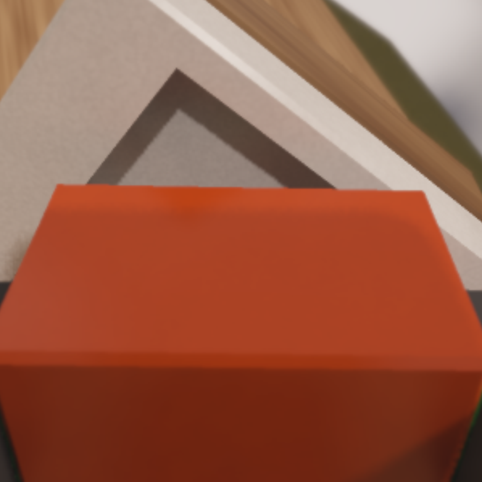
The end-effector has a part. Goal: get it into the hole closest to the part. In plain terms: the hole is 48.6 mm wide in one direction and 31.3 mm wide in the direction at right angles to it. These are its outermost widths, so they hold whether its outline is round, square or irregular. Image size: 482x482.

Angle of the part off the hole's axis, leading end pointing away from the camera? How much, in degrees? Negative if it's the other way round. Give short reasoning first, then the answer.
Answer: If it were straight, the part would be seen about 38° from end-on
It's seen about 41° from end-on
Its back end leans 41 - 38 = 3° away from the camera, so its leading end points towards the camera
Answer: -3
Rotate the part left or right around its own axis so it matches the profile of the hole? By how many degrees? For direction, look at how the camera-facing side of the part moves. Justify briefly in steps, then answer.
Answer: Across its leading end, its midline runs from [80, 269] to [398, 274]
Matched to the hole, that would run from [102, 189] to [355, 340]
So it's rolled about 37° left
Answer: right, 37°
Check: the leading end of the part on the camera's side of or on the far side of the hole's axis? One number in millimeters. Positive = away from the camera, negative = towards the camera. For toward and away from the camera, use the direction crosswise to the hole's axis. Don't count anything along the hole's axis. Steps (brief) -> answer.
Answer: Leading end at [239, 271], hole at [247, 241]
Gap along the axis ≈ 6.2 mm
Pushed straight in, it lands at [242, 246]
Its miss has a component of 5.4 px away from the camera
Scale that way ≈ 5.35 px/mm
Offset = 5.4 / 5.35 = 1.0 mm
Answer: 1.0
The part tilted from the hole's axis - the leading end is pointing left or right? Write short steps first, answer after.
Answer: Leading end at [239, 271]
20 mm back along its center line: [238, 384]
If it were straight, that would be at [227, 378]
The difference has a component of 11.8 px right
At about 8.52 px/mm, that's 11.8 / 8.52 = 1.4 mm
Its back end leans asin(1.4 / 20) = 4° that way, so its leading end points left
Answer: left
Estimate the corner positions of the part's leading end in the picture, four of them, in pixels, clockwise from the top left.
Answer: [66, 186], [414, 192], [384, 342], [91, 338]
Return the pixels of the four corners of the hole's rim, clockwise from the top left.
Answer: [176, 67], [436, 263], [301, 372], [58, 218]
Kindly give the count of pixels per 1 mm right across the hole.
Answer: 6.6
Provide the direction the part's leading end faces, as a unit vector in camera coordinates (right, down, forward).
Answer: [-0.01, -0.55, 0.83]
